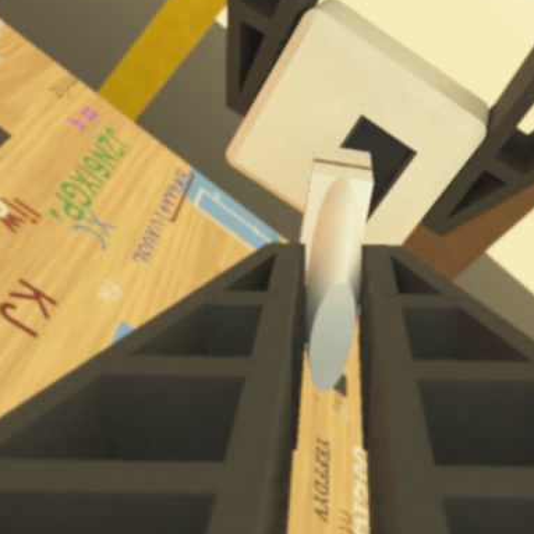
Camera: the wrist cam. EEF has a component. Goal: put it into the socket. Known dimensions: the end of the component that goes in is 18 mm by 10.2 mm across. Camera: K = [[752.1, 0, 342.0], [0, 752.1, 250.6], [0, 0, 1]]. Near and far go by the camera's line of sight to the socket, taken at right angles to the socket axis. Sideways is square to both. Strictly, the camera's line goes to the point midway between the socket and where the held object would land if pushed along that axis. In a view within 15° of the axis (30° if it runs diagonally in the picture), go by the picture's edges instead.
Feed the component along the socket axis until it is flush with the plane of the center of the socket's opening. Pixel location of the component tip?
(342,178)

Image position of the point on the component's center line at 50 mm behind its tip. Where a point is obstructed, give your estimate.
(332,328)

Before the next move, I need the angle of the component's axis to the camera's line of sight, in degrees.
21°

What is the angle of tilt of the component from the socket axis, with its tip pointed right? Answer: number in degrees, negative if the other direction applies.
-10

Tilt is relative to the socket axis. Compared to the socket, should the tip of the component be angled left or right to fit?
Right.

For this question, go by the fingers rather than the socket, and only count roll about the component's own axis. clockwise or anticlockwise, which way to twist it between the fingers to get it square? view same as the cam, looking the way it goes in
anticlockwise

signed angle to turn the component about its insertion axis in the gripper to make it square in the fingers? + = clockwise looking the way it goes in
-8°

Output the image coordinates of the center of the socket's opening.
(360,174)

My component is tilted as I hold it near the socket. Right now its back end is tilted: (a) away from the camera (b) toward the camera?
b

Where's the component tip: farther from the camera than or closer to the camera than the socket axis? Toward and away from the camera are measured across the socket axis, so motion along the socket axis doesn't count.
farther

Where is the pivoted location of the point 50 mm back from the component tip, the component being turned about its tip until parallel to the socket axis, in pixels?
(251,335)

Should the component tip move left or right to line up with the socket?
right

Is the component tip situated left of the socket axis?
yes

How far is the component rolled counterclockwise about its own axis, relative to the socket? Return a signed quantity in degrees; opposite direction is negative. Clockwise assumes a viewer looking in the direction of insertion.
22

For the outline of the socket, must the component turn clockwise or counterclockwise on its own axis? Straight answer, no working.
clockwise

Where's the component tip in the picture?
(334,191)

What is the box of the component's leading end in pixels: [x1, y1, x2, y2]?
[303, 145, 367, 236]
